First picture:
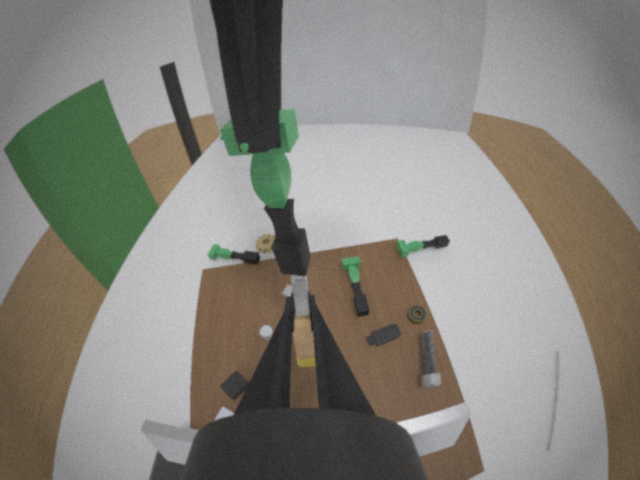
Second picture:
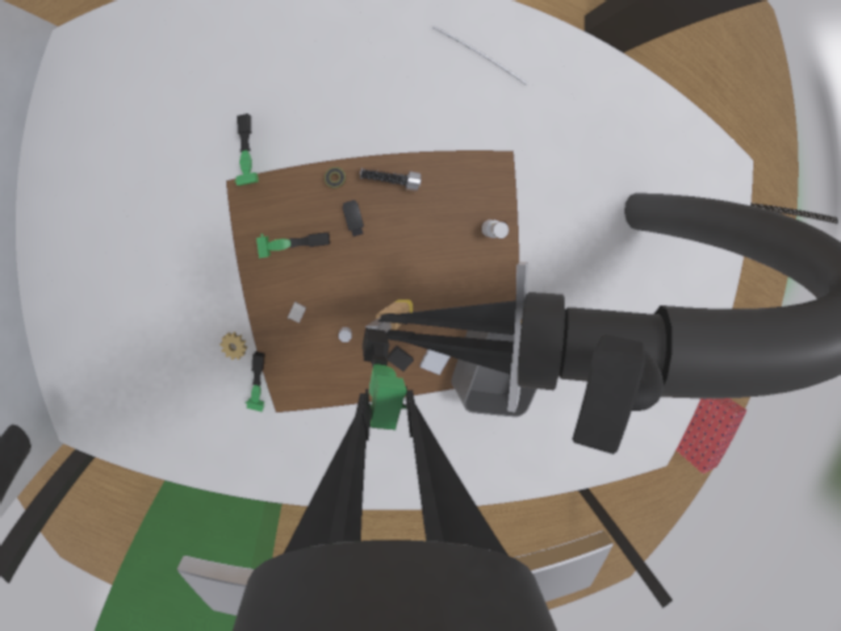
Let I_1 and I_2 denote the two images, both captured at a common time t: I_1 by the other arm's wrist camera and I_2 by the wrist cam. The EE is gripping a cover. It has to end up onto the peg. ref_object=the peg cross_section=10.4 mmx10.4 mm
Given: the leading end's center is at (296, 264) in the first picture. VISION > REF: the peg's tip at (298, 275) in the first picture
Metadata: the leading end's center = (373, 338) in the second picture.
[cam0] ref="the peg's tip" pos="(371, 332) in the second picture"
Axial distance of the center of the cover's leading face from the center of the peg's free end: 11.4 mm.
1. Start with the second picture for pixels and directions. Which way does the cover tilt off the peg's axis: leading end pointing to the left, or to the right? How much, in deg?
left, 27°
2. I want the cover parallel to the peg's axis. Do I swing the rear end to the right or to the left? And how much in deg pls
left, 27°
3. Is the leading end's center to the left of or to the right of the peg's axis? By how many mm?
right, 6.7 mm
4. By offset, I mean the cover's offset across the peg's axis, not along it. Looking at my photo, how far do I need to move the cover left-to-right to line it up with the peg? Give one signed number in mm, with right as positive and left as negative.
-6.7 mm
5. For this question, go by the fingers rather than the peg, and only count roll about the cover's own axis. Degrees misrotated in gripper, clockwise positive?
+17°
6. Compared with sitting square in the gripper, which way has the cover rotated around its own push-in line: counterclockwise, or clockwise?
It has rotated clockwise, by 17 degrees.
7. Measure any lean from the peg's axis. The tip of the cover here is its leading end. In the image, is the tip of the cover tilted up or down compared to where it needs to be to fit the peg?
up
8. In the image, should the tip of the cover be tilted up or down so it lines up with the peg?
down
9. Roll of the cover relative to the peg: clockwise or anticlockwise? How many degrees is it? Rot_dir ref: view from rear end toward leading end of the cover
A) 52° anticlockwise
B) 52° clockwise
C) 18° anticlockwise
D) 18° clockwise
D
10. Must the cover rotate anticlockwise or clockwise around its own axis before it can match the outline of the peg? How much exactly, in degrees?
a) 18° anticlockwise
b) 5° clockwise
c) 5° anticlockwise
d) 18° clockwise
a
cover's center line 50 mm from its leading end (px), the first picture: (278, 202)
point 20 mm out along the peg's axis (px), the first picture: (296, 247)
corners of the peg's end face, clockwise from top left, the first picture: (291, 272), (305, 271), (305, 278), (292, 279)
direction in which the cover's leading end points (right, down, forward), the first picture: [0.09, 0.65, 0.75]
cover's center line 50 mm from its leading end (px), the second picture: (379, 370)
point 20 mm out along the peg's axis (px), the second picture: (360, 340)
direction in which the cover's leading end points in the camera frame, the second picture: [-0.20, -0.33, 0.92]
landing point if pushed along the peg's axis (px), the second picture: (379, 333)
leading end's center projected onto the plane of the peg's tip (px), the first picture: (297, 280)
